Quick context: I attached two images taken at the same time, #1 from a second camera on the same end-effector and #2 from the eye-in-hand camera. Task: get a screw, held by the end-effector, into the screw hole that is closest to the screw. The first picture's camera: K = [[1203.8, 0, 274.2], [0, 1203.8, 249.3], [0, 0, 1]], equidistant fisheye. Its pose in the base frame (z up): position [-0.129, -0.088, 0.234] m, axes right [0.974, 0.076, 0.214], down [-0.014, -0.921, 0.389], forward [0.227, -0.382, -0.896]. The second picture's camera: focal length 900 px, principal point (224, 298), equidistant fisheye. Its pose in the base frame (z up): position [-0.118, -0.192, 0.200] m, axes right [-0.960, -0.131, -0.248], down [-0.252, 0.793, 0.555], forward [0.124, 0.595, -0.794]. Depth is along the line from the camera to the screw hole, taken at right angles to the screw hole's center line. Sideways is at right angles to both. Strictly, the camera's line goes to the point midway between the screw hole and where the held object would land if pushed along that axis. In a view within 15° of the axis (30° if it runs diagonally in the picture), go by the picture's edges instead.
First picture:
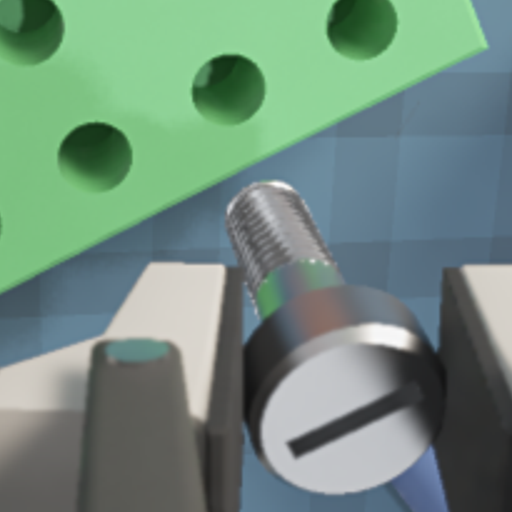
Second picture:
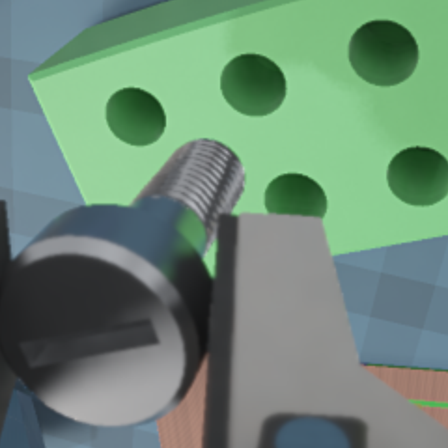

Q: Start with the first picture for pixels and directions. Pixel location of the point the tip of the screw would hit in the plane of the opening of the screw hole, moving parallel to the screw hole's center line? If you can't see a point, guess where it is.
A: (208, 117)
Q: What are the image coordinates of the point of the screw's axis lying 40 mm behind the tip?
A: (353, 418)
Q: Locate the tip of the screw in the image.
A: (264, 216)
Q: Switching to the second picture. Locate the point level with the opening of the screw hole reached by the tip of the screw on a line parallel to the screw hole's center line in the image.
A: (273, 65)
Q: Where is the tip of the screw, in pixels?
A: (207, 174)
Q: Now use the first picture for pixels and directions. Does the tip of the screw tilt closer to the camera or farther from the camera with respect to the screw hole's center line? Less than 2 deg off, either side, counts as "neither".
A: Closer
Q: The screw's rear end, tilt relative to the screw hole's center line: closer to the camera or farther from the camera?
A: Farther
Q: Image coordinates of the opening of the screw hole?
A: (228, 90)
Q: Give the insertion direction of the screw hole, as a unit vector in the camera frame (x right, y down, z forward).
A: [-0.21, -0.39, 0.90]
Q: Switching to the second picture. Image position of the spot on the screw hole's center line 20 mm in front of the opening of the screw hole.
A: (222, 134)
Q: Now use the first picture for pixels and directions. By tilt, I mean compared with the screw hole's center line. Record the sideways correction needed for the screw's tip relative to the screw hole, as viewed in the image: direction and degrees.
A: Left, 3°
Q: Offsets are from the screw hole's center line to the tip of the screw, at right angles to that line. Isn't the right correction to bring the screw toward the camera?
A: Yes
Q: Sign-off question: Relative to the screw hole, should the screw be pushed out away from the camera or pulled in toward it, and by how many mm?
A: In toward the camera, 2.0 mm
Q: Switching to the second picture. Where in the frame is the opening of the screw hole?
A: (253, 85)
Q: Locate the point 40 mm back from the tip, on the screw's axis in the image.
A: (88, 342)
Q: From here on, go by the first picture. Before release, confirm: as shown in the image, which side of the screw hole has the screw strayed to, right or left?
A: Left
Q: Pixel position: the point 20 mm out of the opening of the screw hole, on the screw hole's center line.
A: (255, 130)
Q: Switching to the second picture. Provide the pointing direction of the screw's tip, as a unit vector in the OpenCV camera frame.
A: [0.24, -0.47, 0.85]
